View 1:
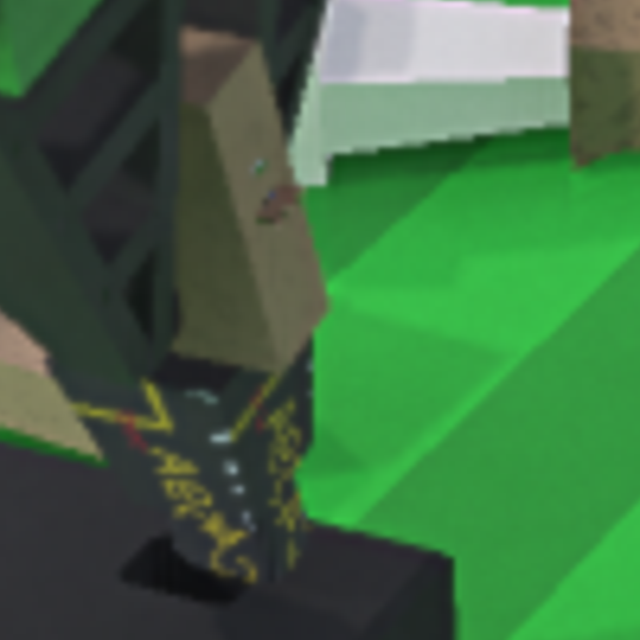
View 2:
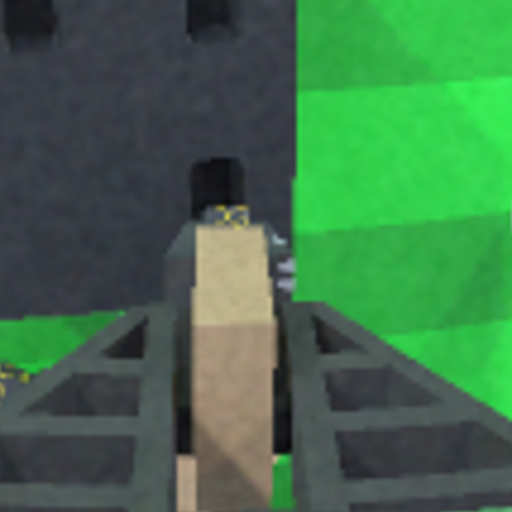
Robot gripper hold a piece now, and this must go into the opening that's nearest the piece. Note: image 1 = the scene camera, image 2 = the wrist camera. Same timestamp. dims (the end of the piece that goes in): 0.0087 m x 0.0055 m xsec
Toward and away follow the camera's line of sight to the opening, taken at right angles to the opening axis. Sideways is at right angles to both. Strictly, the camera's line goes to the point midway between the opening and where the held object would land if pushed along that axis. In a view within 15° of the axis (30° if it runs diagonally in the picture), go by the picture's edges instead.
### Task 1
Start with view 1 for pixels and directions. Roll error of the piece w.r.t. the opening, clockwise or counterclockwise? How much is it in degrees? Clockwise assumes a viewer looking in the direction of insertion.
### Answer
Clockwise, 1 degree
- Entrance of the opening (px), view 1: (192, 570)
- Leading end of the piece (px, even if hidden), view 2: (225, 235)
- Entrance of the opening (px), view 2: (217, 194)
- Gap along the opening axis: 3 mm

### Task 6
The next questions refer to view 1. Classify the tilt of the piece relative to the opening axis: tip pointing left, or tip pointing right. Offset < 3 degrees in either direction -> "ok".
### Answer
Right

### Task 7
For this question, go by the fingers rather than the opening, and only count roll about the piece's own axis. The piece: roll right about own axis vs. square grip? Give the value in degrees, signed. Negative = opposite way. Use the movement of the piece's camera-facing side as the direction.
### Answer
-1
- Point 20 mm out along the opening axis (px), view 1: (171, 331)

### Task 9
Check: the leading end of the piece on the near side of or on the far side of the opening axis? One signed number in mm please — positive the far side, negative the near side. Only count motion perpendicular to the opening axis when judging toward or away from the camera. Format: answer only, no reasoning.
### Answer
-2

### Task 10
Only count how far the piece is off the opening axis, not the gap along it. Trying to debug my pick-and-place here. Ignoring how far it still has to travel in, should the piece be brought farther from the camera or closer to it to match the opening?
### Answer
Farther
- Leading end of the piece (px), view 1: (247, 551)
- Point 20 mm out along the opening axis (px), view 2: (257, 264)
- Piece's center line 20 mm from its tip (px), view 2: (228, 305)
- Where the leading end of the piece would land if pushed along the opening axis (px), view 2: (220, 227)

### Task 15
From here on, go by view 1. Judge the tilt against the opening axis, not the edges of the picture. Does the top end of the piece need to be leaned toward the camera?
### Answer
No
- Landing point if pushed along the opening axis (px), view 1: (250, 581)

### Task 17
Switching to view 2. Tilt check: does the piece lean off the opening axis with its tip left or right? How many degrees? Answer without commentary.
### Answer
Right, 10 degrees

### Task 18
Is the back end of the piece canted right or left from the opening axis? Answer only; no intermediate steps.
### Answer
Left
